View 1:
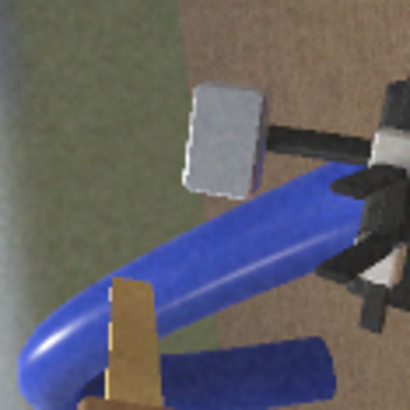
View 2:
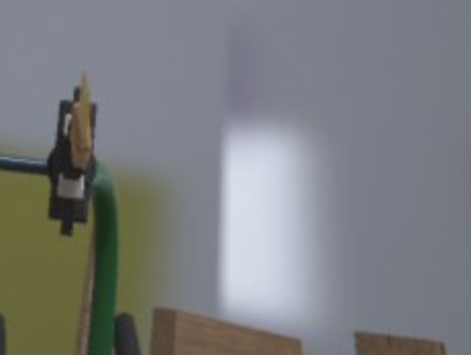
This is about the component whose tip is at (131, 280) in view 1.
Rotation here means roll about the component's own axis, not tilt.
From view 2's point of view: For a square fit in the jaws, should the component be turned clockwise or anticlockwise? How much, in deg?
clockwise, 11°
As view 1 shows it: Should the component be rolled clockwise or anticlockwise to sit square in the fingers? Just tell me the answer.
anticlockwise
